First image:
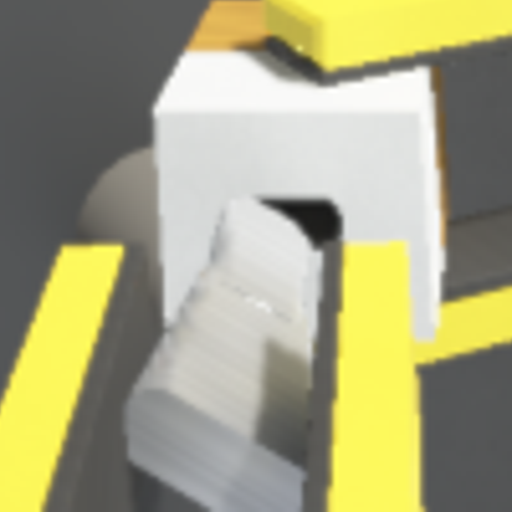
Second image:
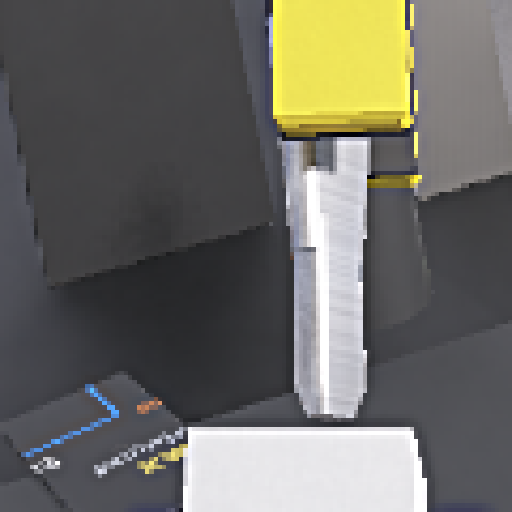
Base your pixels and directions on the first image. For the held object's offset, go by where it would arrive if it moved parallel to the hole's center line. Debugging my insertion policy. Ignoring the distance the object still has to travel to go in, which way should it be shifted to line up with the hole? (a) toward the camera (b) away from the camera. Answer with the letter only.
b
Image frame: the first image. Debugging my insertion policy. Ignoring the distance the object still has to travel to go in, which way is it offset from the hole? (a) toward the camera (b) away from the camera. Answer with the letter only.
a
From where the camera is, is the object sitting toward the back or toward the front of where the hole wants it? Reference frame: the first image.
front
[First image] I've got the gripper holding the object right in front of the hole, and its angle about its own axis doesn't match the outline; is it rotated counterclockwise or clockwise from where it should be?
It's rotated 31° clockwise from where it should be.
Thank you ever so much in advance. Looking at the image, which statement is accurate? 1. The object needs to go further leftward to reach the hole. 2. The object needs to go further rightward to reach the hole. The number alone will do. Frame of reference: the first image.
2
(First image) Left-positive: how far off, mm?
2 mm
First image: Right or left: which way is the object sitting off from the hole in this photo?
left
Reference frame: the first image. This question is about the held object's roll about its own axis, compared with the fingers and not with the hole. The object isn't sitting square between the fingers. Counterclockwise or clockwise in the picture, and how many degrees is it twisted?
Clockwise, 31°
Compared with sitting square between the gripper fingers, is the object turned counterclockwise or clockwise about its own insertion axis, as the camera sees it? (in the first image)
Clockwise
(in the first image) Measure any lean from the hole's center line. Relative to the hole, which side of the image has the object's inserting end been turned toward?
Left
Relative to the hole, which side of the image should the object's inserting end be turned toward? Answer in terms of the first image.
Right
